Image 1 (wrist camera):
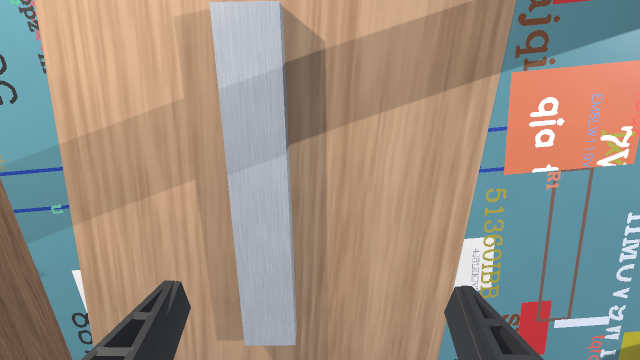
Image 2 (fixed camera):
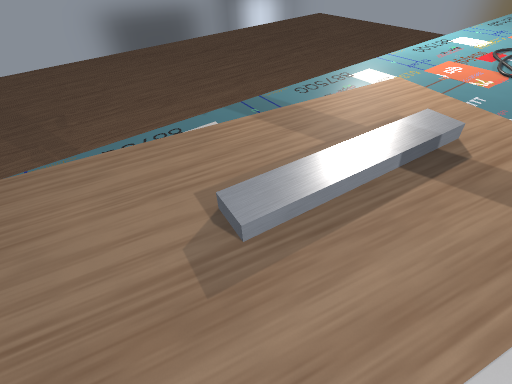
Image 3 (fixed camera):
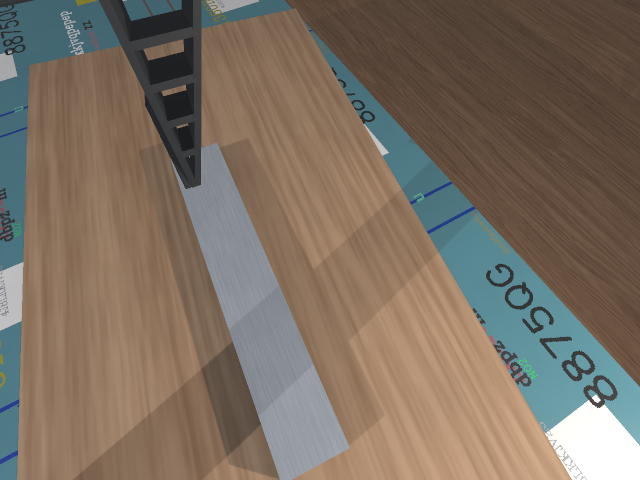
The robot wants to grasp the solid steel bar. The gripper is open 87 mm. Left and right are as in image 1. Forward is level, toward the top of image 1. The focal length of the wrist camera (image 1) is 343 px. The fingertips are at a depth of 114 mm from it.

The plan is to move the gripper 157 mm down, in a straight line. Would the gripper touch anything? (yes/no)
yes

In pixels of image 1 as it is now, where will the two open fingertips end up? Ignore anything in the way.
(263, 166) and (376, 168)

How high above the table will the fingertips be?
-3 mm
